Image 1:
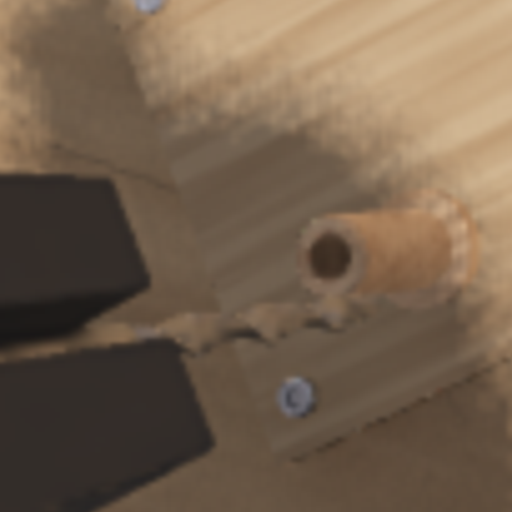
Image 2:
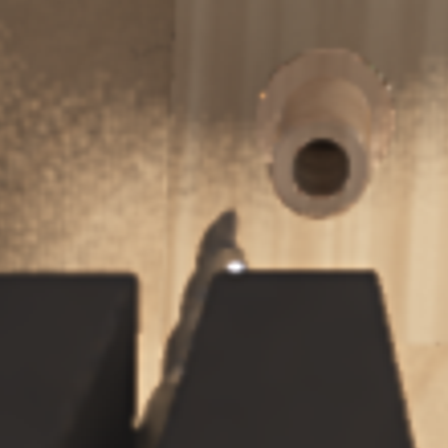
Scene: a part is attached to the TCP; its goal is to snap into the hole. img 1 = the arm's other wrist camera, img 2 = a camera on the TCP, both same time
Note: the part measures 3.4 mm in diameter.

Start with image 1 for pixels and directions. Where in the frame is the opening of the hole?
[328, 257]

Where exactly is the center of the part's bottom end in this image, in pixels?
[364, 310]

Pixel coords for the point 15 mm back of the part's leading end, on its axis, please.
[247, 327]

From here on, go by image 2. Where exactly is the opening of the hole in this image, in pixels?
[320, 169]

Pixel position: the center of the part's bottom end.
[227, 231]

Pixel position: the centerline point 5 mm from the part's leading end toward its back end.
[220, 256]

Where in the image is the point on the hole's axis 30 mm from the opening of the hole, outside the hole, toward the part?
[305, 332]

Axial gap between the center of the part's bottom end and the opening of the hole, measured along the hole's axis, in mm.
3.1 mm

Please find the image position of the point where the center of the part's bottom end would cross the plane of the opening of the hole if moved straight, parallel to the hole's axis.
[231, 217]

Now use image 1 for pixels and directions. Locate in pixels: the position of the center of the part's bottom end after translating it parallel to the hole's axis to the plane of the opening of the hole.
[386, 307]

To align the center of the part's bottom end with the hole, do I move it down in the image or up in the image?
Up

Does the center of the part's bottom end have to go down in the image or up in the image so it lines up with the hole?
Up

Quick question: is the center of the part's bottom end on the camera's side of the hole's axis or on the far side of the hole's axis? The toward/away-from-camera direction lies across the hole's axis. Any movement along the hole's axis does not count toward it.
Camera's side

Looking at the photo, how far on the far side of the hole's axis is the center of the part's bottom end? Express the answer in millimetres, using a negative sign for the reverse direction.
-5.5
